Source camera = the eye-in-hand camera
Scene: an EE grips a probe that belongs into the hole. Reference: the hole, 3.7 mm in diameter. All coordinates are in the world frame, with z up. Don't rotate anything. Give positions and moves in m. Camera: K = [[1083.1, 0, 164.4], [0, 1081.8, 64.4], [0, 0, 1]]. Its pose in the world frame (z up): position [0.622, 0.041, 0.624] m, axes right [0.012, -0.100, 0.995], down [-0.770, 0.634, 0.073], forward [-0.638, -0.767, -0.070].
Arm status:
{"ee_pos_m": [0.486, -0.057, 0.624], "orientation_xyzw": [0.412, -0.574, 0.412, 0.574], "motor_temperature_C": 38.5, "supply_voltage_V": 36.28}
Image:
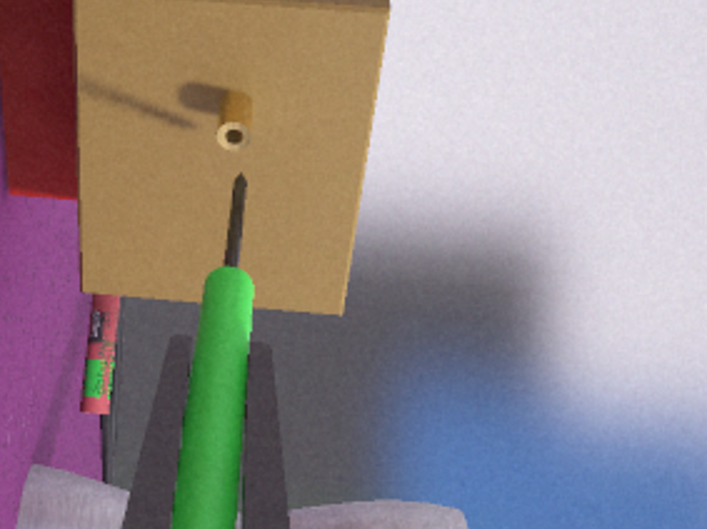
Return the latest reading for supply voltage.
36.28 V
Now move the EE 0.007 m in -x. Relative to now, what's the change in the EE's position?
[-0.007, 0.000, 0.000]
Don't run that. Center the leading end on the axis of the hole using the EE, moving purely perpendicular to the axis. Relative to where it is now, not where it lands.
[0.008, -0.001, -0.002]
